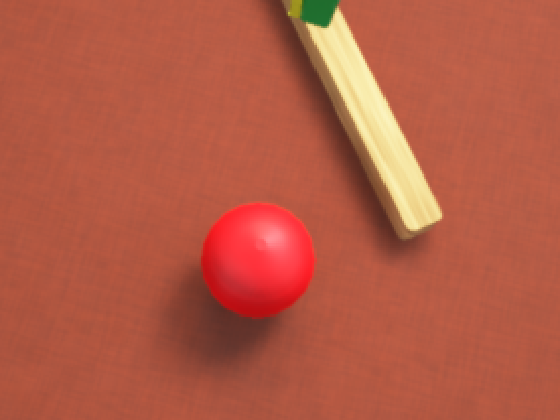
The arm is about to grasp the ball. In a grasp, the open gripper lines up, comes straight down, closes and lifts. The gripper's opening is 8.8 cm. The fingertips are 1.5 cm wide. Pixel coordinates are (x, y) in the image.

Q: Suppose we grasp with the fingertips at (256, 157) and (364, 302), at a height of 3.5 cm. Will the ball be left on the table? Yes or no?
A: Yes
